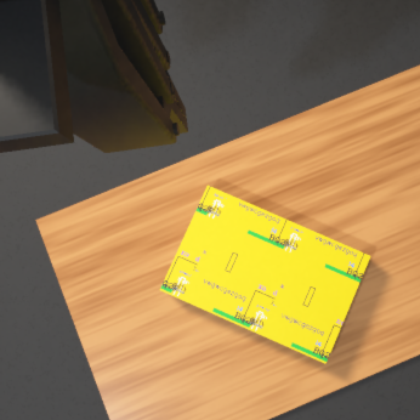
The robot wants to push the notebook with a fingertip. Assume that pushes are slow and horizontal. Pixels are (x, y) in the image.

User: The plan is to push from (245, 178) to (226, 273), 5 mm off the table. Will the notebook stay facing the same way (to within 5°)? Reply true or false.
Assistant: false
